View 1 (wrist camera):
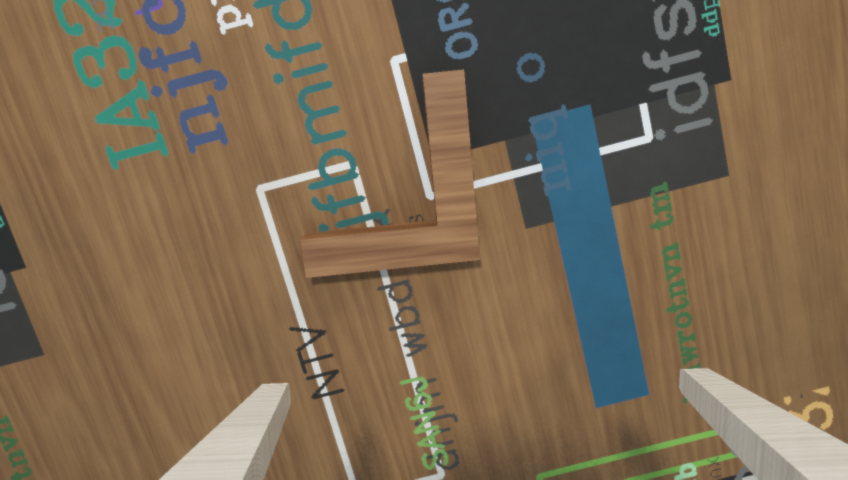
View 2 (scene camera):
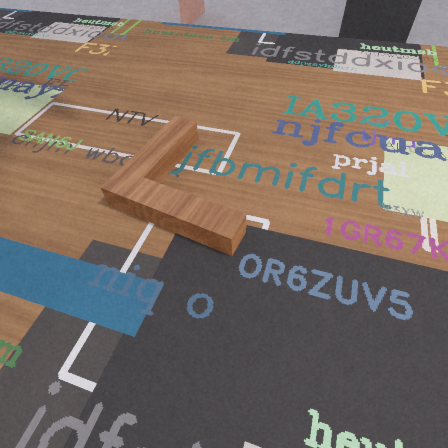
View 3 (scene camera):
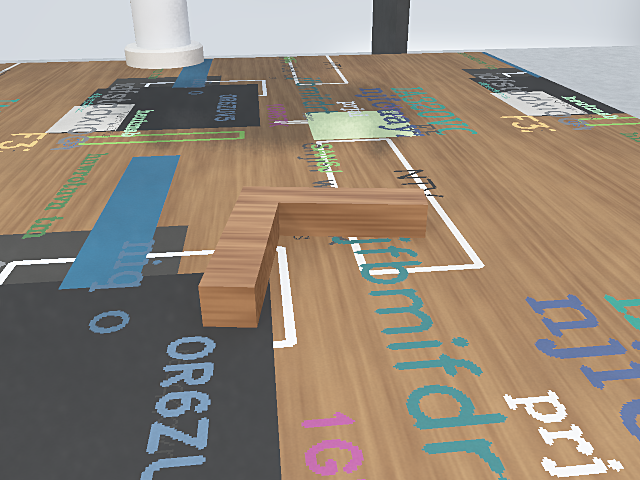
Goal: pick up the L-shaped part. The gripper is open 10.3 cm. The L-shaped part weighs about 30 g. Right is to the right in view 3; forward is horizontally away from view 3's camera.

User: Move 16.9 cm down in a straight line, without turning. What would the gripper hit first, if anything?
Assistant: The L-shaped part
